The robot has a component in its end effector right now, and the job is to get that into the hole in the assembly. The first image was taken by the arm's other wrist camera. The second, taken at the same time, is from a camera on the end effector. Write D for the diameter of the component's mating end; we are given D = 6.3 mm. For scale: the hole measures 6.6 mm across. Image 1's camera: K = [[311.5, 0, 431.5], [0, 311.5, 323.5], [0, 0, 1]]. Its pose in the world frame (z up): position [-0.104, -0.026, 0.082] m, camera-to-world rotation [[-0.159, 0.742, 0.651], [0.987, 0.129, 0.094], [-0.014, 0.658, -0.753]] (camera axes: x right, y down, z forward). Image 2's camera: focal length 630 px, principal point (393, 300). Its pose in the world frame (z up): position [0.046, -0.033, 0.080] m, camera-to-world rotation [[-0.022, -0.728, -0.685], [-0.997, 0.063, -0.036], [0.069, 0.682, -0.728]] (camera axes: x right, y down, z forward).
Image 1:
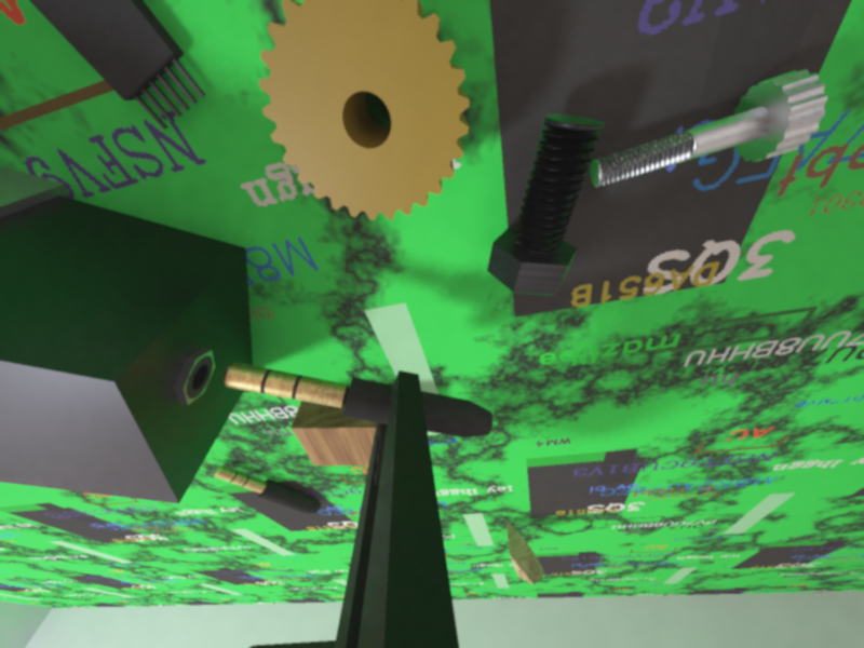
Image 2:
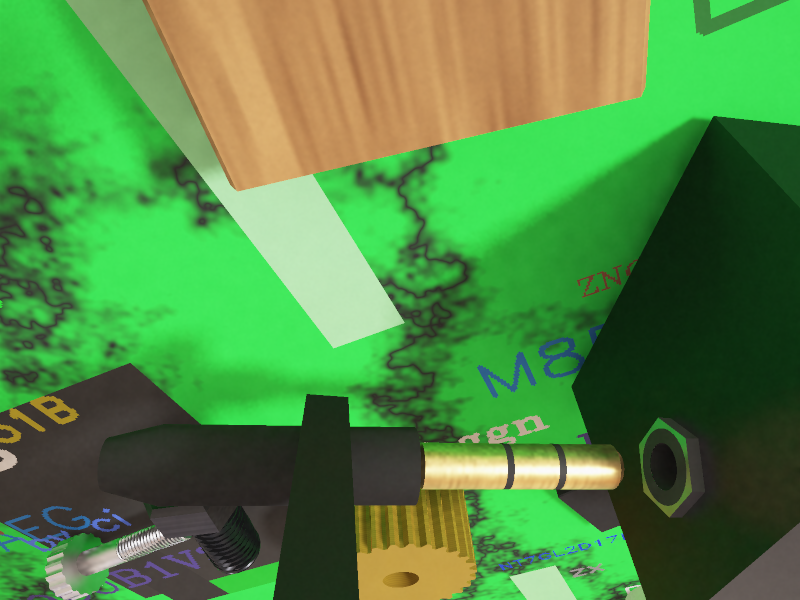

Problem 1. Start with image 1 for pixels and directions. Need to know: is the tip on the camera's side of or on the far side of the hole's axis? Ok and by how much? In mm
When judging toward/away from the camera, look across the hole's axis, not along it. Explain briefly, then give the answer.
Image 1: tip at (227, 373), hole at (200, 376)
Image 2: tip at (616, 466), hole at (663, 466)
Let g be the gap along the axis, d the offset away from image 1's camera, and s the offset downward in image 1
s ≈ -2.0 mm
In image 1 it looks 5.2 mm out along the axis: 0.93 g + 0.37 d = 5.2
In image 2 it looks 0.2 mm across the axis (down is positive): -0.92 d + 0.4 s = 0.2
Solving: g = 6.0 mm, d = -1.1 mm
=> 1.1 mm to the camera's side

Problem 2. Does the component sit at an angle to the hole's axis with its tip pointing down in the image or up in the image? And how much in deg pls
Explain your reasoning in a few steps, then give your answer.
Tip at (227, 373)
50 mm back along its center line: (419, 409)
If it were straight, that would be at (417, 412)
The difference has a component of 2.7 px up in the image
At about 3.67 px/mm, that's 2.7 / 3.67 = 0.7 mm
Its tail end leans asin(0.7 / 50) = 1° that way, so its tip points down in the image
=> 1° down

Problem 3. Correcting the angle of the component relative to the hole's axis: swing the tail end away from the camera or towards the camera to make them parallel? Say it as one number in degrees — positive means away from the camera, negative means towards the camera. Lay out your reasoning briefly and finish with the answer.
If it were straight, the component would be seen about 72° from end-on
It's seen about 70° from end-on
Its tail end leans 72 - 70 = 2° towards the camera, so its tip points away from the camera
=> 2
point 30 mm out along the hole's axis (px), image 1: (322, 401)
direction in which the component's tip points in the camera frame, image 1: [-0.96, -0.23, -0.18]
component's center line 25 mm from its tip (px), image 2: (449, 465)
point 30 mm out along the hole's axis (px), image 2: (461, 462)
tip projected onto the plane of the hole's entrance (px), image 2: (654, 467)
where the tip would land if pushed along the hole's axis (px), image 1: (201, 368)
